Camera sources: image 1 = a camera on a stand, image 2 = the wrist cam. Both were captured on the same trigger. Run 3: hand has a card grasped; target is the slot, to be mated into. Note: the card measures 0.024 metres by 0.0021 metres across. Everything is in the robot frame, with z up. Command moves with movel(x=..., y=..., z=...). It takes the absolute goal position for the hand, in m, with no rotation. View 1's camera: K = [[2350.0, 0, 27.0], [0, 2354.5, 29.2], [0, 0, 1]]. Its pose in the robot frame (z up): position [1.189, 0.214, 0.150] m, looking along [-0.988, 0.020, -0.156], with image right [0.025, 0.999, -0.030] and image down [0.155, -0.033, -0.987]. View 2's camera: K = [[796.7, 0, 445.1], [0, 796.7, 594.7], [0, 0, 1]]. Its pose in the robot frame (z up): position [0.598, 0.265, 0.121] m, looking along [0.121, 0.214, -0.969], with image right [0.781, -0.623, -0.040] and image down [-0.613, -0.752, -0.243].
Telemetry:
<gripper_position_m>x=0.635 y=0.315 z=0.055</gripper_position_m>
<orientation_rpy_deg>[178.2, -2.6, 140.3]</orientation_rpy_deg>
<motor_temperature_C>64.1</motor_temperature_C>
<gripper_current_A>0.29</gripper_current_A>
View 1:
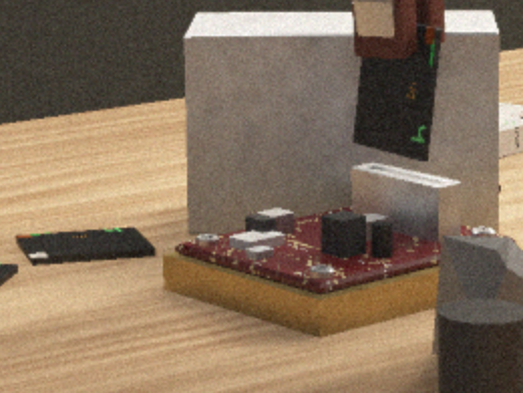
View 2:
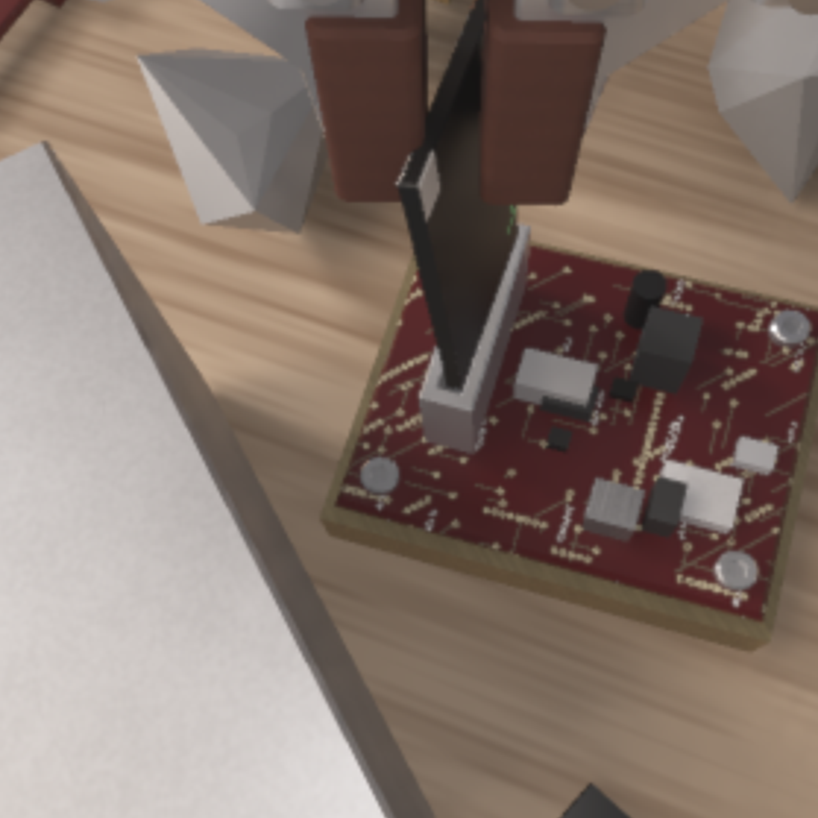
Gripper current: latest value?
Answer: 0.29 A
